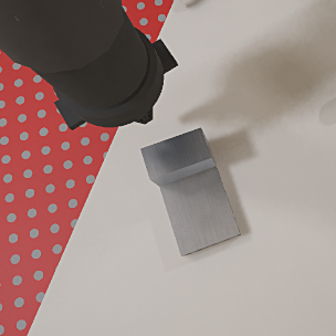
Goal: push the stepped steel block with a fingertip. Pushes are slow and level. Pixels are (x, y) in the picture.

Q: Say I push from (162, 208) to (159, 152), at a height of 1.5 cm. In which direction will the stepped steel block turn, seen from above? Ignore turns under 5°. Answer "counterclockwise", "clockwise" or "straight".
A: clockwise
